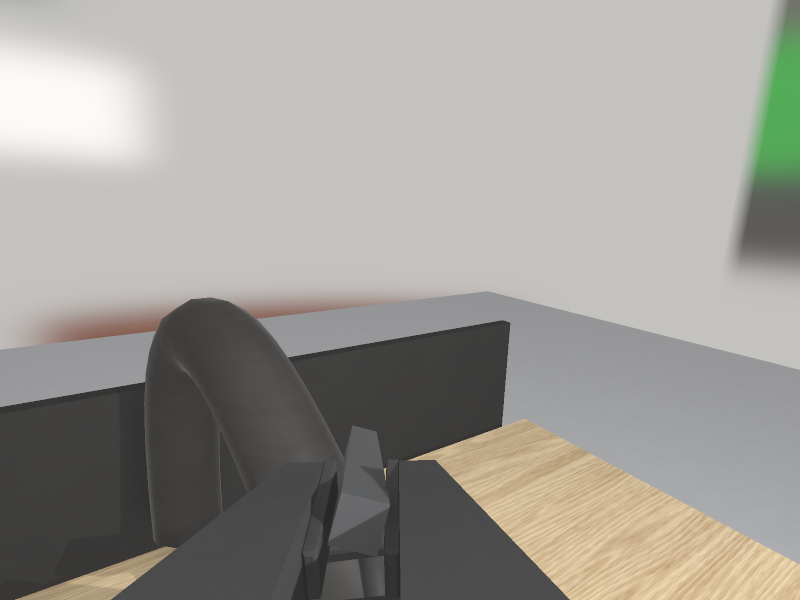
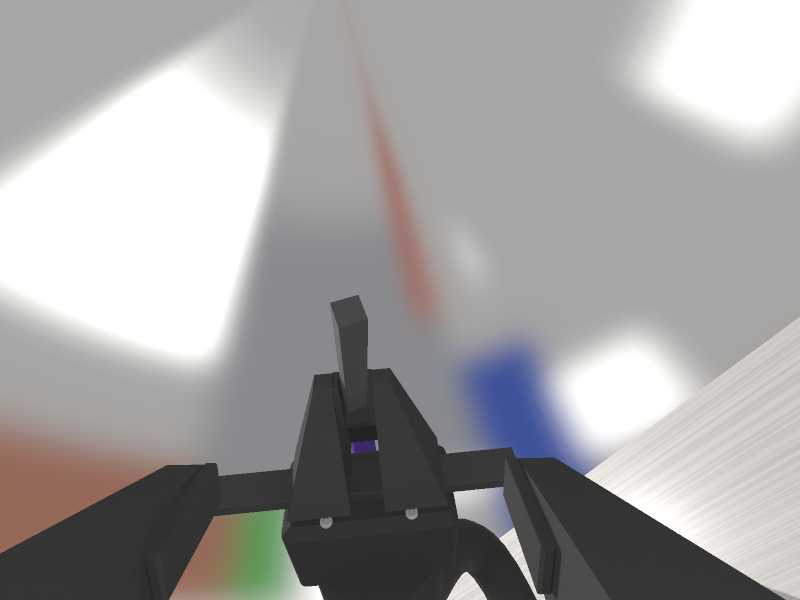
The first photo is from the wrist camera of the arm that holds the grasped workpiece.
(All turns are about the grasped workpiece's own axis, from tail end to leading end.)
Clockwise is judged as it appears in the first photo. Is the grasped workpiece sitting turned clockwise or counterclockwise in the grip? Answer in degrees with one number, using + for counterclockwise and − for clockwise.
-16
